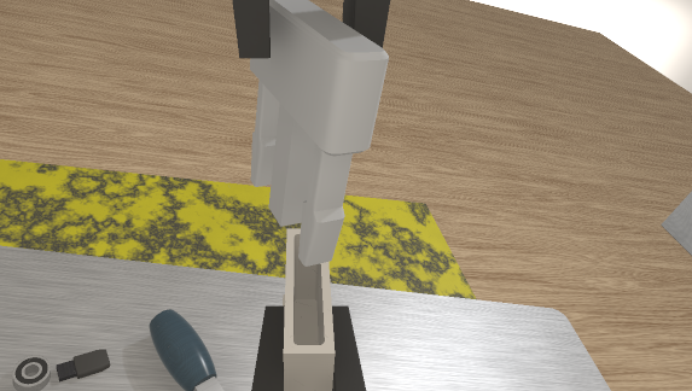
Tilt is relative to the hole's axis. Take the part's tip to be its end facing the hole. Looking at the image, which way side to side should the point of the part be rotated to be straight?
Right
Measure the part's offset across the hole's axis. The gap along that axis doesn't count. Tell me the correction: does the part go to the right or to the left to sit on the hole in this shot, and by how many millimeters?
To the right, 5 millimeters
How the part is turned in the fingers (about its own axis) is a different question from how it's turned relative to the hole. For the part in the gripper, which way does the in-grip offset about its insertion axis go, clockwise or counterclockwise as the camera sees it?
counterclockwise
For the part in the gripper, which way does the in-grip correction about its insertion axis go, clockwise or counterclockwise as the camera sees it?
clockwise
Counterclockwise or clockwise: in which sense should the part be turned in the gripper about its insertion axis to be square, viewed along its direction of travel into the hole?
Clockwise
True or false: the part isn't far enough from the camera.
True
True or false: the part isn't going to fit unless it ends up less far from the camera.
False
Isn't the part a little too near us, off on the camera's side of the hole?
Yes
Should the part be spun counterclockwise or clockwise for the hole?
Clockwise
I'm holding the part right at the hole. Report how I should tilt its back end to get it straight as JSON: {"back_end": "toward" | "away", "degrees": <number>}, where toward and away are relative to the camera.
{"back_end": "toward", "degrees": 3.2}
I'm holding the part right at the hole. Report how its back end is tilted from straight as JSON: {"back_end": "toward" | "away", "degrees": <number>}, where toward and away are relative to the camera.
{"back_end": "away", "degrees": 3.2}
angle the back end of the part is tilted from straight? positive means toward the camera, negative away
-3.2°
